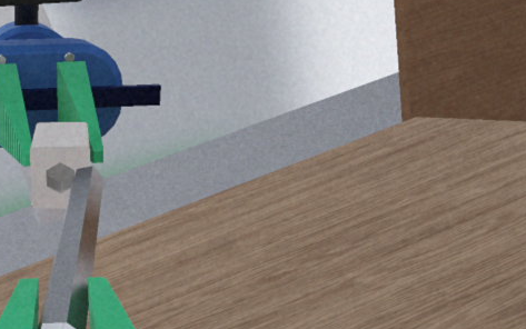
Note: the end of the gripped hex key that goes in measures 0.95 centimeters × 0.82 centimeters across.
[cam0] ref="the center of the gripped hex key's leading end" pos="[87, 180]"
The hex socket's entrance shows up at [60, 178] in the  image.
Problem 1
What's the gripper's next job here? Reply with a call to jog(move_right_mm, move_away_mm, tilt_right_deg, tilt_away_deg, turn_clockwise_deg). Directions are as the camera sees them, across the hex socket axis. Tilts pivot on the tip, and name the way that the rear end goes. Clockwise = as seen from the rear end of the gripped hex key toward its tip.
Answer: jog(-8.2, 2.7, 5, -5, -18)
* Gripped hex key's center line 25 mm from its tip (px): [81, 215]
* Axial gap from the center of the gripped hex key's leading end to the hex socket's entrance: 11 mm
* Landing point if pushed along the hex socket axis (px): [87, 169]
